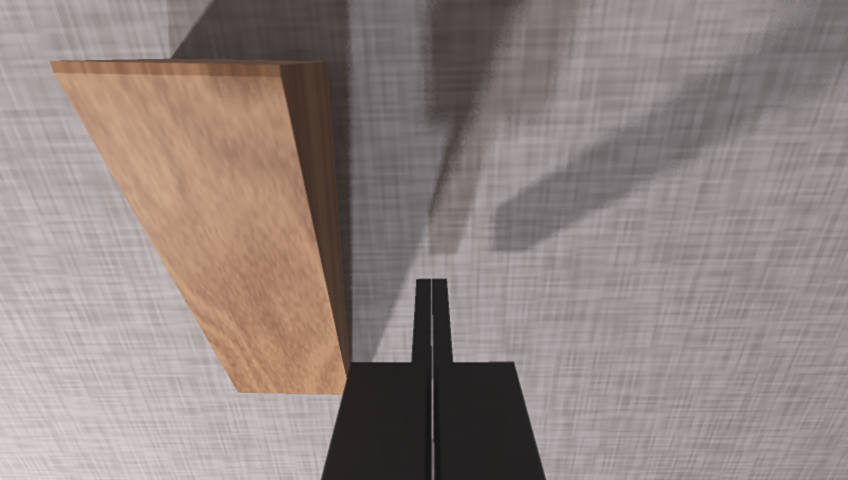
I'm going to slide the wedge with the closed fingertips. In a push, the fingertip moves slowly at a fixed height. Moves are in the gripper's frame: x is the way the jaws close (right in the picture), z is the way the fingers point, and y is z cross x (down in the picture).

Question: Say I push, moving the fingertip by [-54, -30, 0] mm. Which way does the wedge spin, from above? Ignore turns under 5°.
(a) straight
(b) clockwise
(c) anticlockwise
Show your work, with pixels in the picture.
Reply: The push goes from [431, 298] to [226, 203].
In the picture, it goes mostly left.
The center of mass is at [253, 220].
The push's line passes through the center of mass.
Pushing left, through the center of mass, slides it with almost no turn.
Answer: a
